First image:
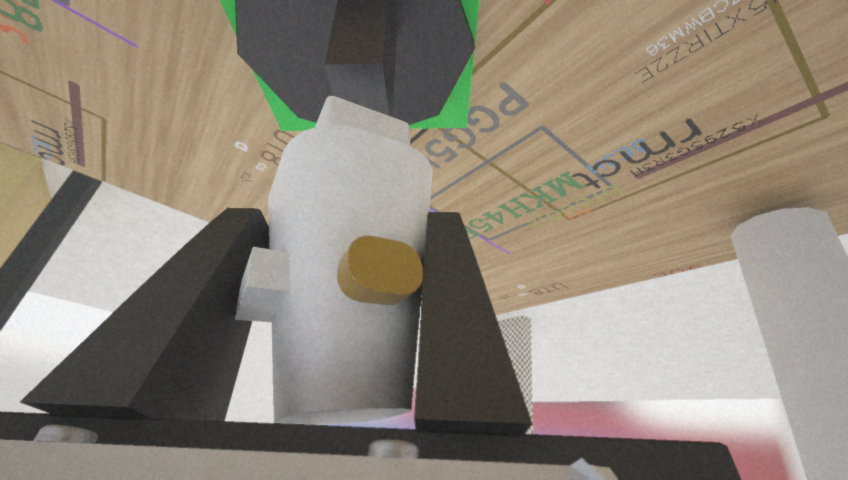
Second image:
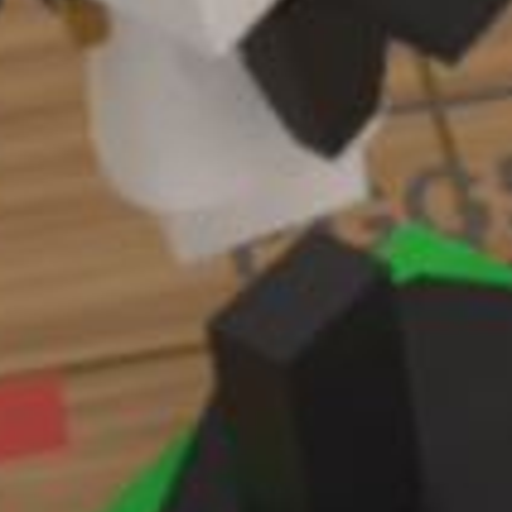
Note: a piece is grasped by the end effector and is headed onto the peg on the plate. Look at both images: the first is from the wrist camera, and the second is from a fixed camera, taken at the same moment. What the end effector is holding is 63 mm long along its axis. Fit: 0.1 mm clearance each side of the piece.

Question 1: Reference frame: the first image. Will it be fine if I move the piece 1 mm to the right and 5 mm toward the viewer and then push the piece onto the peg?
Not yet. That move goes the wrong way. Tilt the piece's back end 4° to the left, pivoting on its leading end. Roll it 30° anticlockwise, as seen from its back end. Move the piece 1 mm to the right and 5 mm away from the viewer. Then push it straight on.

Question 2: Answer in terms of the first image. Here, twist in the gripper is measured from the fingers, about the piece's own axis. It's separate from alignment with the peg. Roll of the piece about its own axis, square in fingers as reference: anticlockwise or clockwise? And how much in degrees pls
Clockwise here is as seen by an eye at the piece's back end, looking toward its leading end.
Clockwise, 30°

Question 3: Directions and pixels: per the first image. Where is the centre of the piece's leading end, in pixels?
[349, 149]

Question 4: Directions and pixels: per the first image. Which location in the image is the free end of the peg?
[361, 101]

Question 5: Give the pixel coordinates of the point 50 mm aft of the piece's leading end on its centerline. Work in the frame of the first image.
[343, 343]

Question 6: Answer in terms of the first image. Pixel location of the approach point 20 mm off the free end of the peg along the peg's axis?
[355, 151]

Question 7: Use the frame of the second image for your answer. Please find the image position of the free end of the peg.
[298, 292]

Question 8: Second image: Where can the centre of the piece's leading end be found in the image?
[255, 193]

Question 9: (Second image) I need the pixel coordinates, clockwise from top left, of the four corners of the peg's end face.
[204, 323], [312, 224], [391, 262], [284, 364]

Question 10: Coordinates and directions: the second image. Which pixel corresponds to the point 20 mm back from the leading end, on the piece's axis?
[231, 86]

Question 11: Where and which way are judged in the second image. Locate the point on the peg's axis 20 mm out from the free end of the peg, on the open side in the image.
[282, 194]

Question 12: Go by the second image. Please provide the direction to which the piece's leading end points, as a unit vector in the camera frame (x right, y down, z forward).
[0.15, 0.87, 0.47]

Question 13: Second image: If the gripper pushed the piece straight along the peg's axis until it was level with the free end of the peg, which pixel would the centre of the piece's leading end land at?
[276, 313]

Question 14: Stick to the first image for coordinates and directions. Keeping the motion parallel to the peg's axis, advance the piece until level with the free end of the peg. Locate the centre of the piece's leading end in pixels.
[357, 86]

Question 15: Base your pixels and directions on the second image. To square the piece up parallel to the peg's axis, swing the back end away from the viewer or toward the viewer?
Toward

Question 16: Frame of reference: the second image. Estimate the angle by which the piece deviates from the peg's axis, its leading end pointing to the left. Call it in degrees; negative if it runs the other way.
-3

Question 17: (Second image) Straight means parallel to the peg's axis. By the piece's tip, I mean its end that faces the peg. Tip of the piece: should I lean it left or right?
Left.
